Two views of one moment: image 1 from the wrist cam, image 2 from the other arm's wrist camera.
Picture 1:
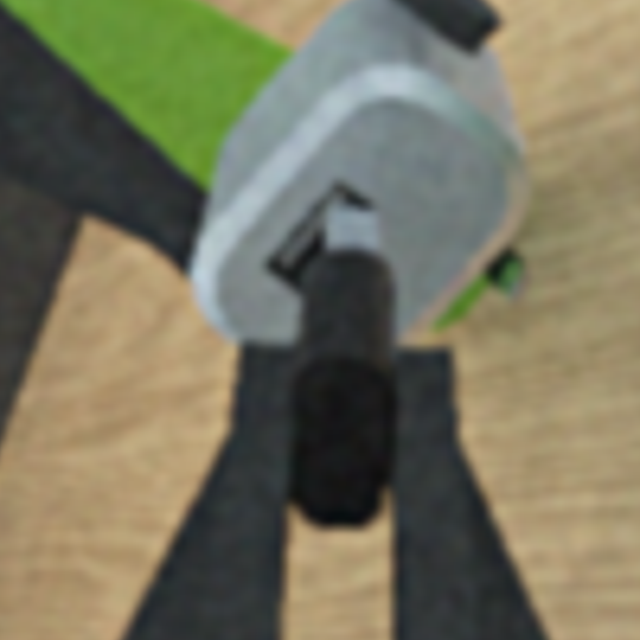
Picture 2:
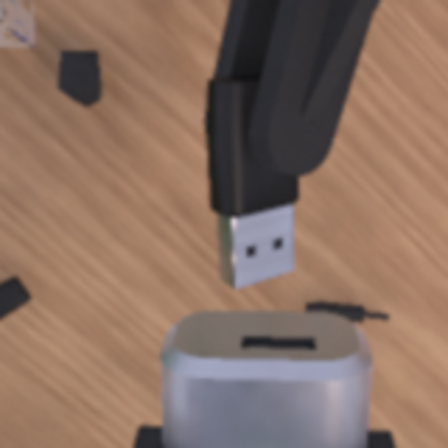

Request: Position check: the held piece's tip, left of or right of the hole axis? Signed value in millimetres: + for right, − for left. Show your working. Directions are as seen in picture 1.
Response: Leading end at x=352, y=270, hole at x=318, y=237
Gap along the axis ≈ 11.1 mm
Pushed straight in, it lands at x=353, y=219
Its miss has a component of 34.1 px right
Scale that way ≈ 10.14 px/mm
Offset = 34.1 / 10.14 = 3.4 mm
=> +3.4

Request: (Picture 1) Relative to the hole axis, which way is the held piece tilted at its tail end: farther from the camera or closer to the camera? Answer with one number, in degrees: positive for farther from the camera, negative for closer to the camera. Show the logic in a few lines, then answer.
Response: If it were straight, the held piece would be seen about 26° from end-on
It's seen about 23° from end-on
Its tail end leans 26 - 23 = 3° closer to the camera, so its leading end points farther from the camera
=> -3

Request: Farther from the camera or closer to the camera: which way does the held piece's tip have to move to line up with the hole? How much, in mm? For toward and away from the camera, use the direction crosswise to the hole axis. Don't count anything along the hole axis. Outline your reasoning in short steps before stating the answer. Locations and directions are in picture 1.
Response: Picture 1: leading end at x=352, y=270, hole at x=318, y=237
Picture 2: leading end at x=257, y=276, hole at x=278, y=343
Let g be the gap along the axis, d the offset away from picture 1's camera, and s the offset to the right in picture 1
s ≈ 3.4 mm
In picture 1 it looks 2.7 mm out along the axis: 0.42 g + 0.91 d - 0.02 s = 2.7
In picture 2 it looks 10.6 mm out along the axis: 0.9 g + 0.27 d + 0.35 s = 10.6
Solving: g = 11.1 mm, d = -2.1 mm
=> farther, 2.1 mm

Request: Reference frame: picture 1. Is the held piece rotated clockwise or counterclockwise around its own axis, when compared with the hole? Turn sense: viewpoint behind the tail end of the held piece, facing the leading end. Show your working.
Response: Across its leading end, its midline runs from x=327, y=269 to x=377, y=271
Matched to the hole, that would run from x=333, y=255 to x=371, y=285
So it's rolled about 38° counterclockwise
=> counterclockwise

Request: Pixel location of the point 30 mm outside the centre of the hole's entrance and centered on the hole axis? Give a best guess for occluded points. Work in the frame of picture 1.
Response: x=307, y=398

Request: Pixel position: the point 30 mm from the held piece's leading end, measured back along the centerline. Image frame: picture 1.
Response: x=341, y=434

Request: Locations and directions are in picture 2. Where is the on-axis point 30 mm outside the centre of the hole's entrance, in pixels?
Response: x=282, y=163

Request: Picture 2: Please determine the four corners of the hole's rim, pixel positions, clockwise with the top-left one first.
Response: x=241, y=336, x=314, y=337, x=316, y=350, x=240, y=348

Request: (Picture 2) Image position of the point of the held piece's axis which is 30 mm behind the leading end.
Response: x=252, y=88

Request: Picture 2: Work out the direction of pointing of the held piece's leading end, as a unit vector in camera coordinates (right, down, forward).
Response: [0.03, 0.93, 0.36]

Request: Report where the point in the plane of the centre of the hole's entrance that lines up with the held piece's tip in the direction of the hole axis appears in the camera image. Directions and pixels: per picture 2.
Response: x=256, y=338
